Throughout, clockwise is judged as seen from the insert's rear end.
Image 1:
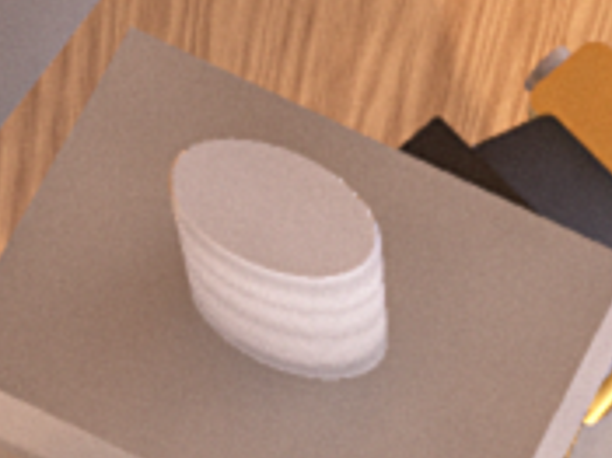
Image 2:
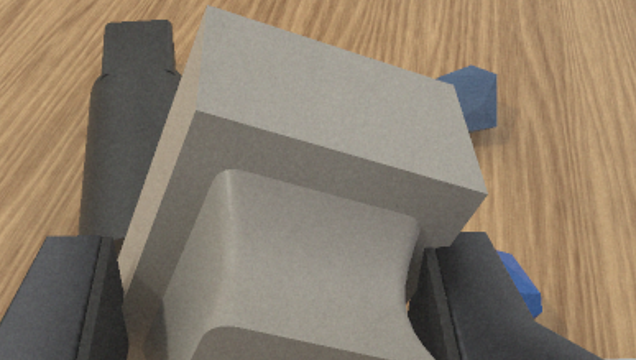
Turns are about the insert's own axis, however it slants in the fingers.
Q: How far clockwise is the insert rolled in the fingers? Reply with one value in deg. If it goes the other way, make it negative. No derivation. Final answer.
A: 20
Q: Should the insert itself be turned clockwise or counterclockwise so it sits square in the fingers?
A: Counterclockwise
